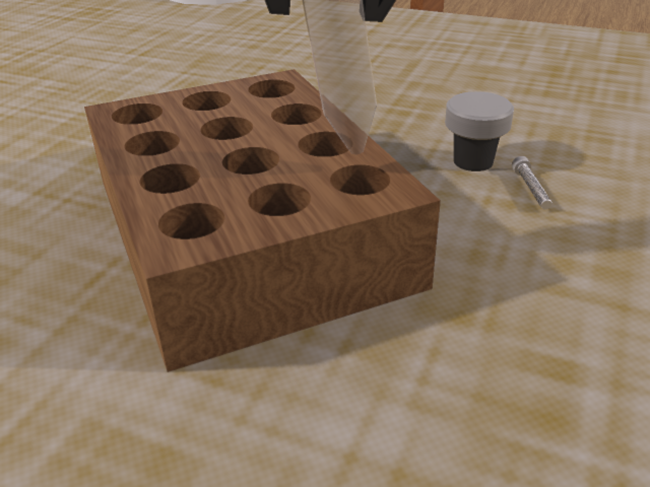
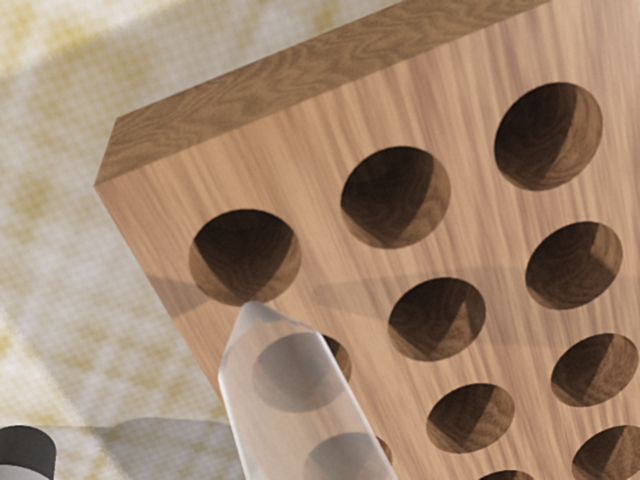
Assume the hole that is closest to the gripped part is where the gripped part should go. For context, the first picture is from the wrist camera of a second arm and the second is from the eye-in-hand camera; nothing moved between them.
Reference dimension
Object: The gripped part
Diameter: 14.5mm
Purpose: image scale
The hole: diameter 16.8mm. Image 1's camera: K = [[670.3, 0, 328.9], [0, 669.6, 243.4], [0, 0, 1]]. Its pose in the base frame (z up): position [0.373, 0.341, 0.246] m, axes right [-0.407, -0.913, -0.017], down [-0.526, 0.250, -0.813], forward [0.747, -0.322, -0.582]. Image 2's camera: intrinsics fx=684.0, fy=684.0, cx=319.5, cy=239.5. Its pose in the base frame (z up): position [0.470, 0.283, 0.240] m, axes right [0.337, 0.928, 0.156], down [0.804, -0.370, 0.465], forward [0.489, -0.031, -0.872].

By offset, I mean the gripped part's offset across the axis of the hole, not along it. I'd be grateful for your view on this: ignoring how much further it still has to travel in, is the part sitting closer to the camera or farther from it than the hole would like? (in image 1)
farther
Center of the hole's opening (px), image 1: (360, 179)
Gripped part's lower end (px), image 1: (357, 151)
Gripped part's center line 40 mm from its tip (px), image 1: (333, 7)
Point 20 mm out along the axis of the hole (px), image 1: (360, 112)
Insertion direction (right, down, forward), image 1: [0.02, 0.81, 0.58]
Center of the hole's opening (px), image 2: (245, 259)
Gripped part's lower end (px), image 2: (252, 311)
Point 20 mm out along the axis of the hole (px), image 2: (255, 339)
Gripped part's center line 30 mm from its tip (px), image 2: (313, 464)
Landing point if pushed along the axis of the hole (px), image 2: (249, 289)
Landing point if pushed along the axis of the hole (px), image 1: (357, 170)

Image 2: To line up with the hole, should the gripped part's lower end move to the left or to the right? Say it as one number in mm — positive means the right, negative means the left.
0
